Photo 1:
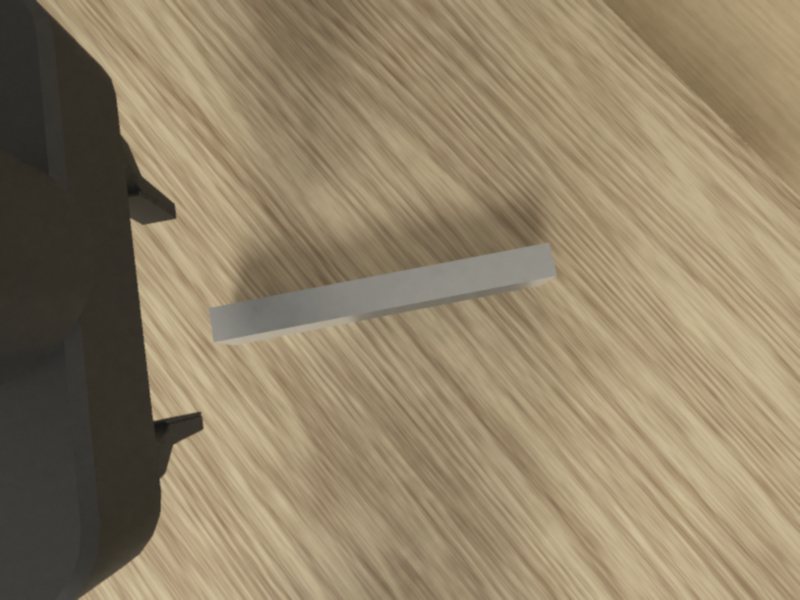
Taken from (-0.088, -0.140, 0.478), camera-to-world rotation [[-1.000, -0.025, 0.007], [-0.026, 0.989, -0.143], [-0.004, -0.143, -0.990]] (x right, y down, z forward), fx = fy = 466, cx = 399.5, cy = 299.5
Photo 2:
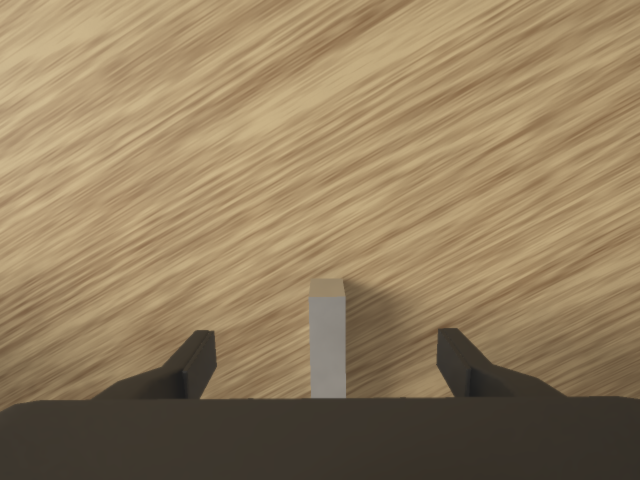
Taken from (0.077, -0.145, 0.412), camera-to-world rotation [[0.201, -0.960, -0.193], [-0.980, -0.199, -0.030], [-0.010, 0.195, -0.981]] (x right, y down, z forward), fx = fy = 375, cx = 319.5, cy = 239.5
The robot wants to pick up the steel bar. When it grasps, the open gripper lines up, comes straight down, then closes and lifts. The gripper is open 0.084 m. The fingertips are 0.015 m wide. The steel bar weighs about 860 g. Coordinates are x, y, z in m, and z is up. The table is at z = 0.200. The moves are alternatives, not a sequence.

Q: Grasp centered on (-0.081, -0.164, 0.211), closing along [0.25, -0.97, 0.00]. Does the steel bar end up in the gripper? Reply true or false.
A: true

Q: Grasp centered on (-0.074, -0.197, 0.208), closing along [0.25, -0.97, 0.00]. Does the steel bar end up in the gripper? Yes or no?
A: Yes

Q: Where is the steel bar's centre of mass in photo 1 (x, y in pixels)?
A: (384, 296)
